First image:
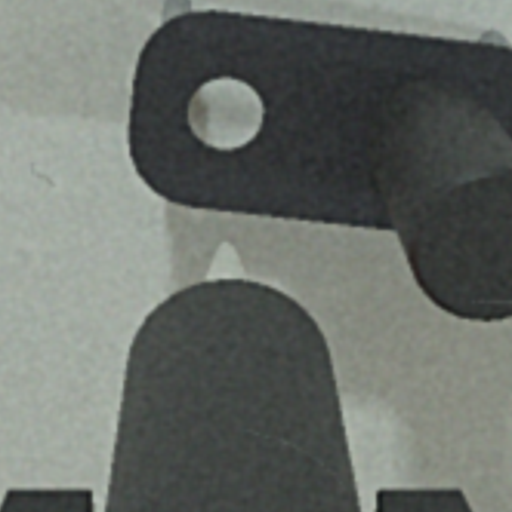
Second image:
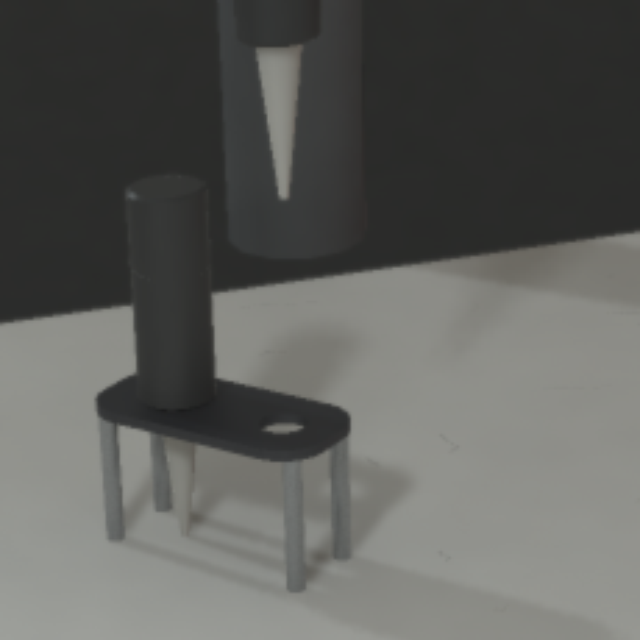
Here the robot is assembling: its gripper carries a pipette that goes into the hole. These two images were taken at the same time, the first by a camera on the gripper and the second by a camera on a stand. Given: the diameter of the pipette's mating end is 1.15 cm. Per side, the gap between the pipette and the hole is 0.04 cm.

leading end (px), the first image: (226, 251)
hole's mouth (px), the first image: (225, 116)
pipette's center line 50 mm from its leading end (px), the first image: (230, 410)
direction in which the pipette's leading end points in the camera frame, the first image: [0.00, -0.35, 0.94]
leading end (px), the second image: (284, 197)
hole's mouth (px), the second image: (283, 422)
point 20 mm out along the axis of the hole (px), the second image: (280, 350)
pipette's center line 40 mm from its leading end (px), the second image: (278, 38)
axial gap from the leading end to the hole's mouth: 59 mm
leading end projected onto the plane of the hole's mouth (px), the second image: (291, 416)
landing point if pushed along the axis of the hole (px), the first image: (223, 141)
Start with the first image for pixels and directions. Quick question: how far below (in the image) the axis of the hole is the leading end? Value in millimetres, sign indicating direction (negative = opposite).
4
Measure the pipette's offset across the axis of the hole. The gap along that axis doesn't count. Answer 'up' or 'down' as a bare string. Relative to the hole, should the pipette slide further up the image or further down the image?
up
